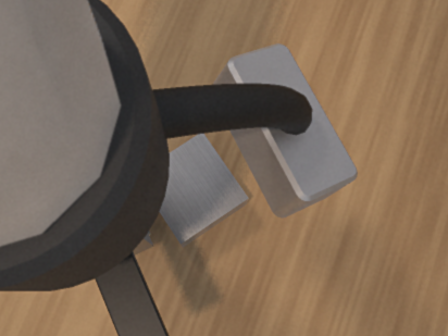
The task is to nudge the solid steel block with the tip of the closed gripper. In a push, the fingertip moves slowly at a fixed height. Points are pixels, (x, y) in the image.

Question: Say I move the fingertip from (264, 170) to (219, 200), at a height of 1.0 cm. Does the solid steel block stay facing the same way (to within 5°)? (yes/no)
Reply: no

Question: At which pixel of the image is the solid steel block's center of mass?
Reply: (192, 190)

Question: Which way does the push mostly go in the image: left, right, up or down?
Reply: left
